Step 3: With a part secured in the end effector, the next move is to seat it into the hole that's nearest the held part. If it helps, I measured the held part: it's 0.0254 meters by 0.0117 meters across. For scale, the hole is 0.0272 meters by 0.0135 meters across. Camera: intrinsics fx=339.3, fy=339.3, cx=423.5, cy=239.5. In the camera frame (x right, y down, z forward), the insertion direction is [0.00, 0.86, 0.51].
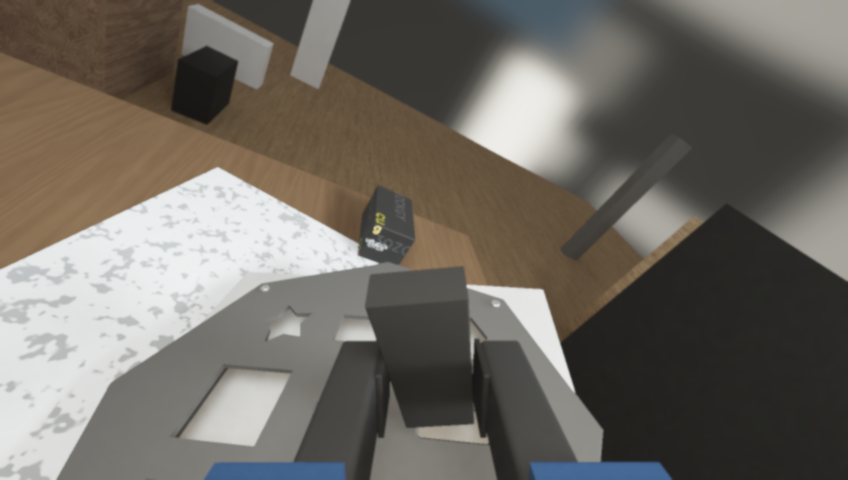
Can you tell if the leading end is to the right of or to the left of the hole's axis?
left
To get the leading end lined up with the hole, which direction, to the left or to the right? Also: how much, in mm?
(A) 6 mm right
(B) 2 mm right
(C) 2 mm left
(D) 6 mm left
A
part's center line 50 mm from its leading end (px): (424, 330)
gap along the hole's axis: 8 mm
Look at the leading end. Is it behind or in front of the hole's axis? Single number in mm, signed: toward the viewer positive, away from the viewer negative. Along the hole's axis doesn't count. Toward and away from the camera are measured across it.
+1
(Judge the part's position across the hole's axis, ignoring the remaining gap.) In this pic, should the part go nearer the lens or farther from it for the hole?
Farther
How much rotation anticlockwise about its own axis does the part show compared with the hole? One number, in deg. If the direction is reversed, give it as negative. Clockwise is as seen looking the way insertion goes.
+6
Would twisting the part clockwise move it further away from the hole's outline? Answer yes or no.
No
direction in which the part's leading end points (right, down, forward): [0.11, 0.77, 0.62]
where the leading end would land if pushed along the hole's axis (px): (438, 422)
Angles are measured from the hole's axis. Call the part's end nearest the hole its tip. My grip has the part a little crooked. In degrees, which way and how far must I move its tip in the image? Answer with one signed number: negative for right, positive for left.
6°
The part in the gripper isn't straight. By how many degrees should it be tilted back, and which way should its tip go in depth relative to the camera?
9°, tip toward the camera
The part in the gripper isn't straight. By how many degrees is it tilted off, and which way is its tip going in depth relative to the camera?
9°, tip away from the camera
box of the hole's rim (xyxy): [417, 402, 490, 442]
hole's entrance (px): (453, 421)
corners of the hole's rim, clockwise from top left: (421, 402), (487, 408), (490, 442), (417, 435)
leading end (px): (439, 410)
